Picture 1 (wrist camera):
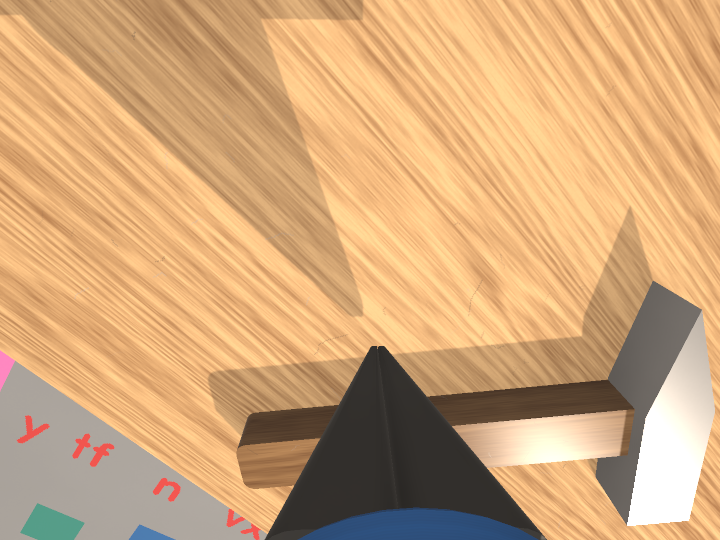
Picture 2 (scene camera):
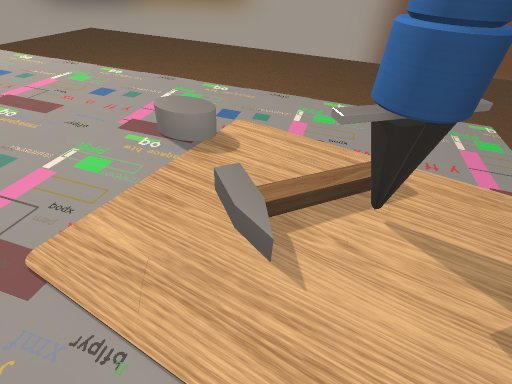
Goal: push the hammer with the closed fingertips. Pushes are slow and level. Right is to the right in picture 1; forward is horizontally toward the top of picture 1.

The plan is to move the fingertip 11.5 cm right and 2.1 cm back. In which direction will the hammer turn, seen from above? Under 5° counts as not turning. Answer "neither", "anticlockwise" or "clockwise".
clockwise
